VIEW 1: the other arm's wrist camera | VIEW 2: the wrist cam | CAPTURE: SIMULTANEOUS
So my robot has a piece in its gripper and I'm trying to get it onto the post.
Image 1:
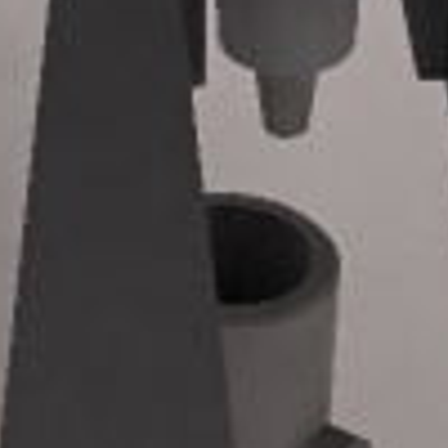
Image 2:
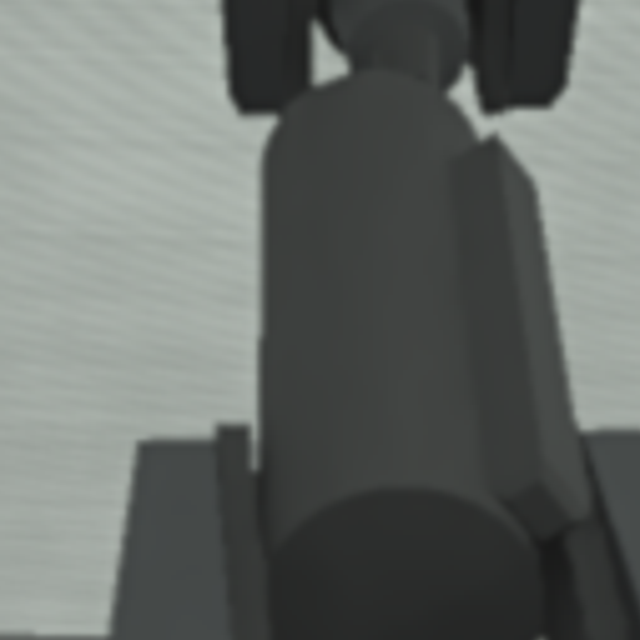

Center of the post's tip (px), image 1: (286, 125)
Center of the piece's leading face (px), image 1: (227, 253)
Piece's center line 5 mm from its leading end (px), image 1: (223, 338)
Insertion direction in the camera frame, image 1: [-0.04, -0.87, -0.50]
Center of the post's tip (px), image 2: (415, 93)
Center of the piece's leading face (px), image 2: (371, 172)
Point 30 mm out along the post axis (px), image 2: (472, 381)
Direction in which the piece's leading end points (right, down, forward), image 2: [0.07, -0.49, 0.87]
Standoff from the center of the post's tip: 7.7 mm
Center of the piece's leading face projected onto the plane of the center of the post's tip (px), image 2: (361, 106)
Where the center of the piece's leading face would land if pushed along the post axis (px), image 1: (227, 119)

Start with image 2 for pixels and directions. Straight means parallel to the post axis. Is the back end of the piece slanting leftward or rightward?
It slants leftward.

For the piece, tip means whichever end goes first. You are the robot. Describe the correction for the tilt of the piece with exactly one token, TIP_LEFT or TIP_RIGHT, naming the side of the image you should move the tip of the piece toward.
TIP_LEFT

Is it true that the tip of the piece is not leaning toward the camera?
Yes

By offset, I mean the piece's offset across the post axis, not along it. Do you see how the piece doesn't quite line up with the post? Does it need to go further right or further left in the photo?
It needs to go further right.

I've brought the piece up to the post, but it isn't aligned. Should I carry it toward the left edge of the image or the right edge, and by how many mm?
The right edge, 2.7 mm

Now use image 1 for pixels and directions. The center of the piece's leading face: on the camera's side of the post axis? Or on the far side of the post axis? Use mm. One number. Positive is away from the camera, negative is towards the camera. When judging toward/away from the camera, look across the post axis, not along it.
0.4
